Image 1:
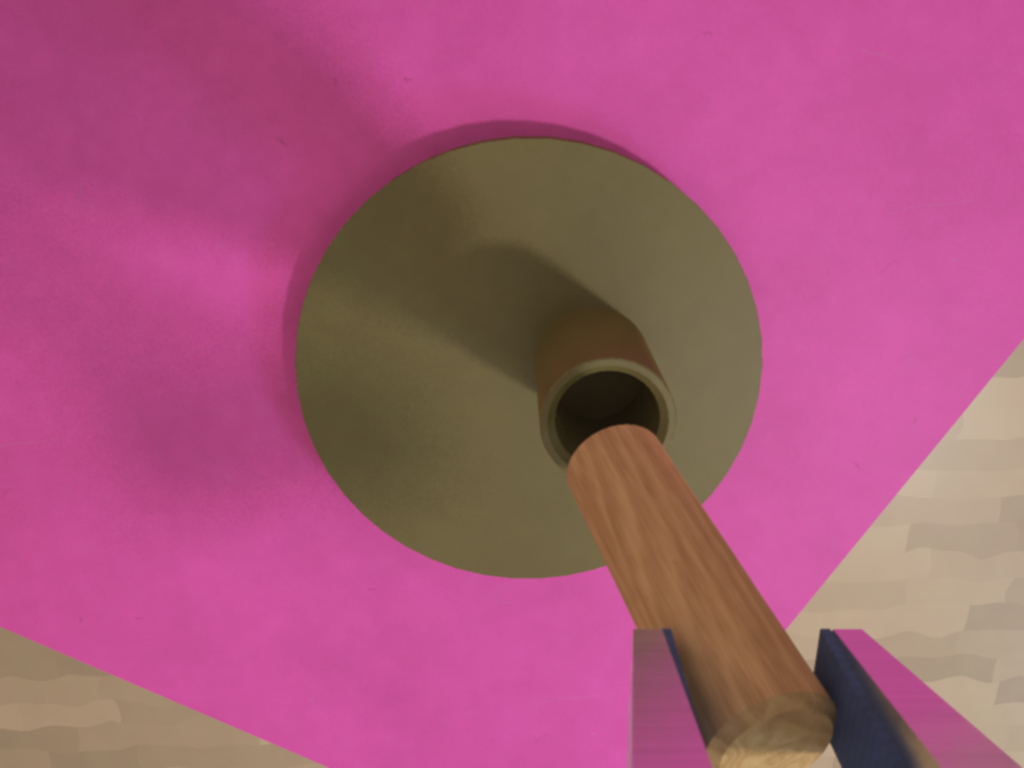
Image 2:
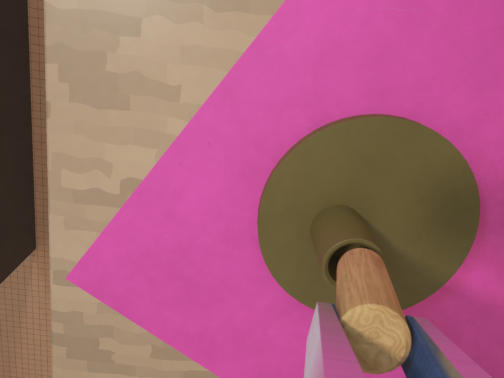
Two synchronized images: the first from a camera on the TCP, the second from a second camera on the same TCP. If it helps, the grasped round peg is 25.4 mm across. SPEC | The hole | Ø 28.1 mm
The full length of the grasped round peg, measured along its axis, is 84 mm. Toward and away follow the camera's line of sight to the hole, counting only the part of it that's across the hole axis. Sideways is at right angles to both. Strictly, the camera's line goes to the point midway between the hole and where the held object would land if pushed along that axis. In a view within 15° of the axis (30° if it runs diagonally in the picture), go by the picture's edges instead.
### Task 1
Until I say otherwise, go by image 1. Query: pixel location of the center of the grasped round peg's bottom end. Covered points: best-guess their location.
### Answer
(612, 461)

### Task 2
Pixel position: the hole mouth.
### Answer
(608, 423)

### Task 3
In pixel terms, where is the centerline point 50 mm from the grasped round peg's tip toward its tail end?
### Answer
(694, 607)

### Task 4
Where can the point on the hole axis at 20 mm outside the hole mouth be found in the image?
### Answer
(616, 455)

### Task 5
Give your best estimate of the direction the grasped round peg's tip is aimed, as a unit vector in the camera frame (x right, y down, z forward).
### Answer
[-0.24, -0.52, 0.82]

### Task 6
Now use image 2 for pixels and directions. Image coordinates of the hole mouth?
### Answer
(353, 267)

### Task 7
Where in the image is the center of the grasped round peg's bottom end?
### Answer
(360, 270)

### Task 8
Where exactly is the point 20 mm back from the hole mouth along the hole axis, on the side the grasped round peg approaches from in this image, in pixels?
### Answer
(362, 287)

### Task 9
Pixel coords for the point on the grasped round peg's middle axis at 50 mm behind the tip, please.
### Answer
(366, 305)

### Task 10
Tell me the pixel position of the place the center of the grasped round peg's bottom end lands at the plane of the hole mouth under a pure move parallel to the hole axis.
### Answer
(355, 259)

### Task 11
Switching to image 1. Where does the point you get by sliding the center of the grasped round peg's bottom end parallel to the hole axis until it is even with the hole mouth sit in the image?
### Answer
(607, 442)

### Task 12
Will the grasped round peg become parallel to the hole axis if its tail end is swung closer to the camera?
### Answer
Yes

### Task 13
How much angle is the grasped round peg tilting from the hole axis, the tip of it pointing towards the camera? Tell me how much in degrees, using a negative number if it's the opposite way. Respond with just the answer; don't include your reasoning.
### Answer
+15

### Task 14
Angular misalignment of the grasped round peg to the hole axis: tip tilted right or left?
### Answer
Left

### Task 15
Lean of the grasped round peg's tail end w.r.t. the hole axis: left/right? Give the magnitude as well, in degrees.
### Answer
Right, 10°

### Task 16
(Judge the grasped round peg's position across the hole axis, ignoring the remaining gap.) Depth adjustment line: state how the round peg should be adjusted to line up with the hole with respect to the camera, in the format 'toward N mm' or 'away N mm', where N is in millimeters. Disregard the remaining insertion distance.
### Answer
toward 5.3 mm

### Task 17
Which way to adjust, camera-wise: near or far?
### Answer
Near.

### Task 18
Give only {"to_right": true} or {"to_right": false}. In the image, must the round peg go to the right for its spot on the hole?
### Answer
{"to_right": true}

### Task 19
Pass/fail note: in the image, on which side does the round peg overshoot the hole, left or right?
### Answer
Left

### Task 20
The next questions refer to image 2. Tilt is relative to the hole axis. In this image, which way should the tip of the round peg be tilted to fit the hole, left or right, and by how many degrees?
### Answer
Left, 5 degrees

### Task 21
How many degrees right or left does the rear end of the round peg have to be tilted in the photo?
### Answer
5° right.
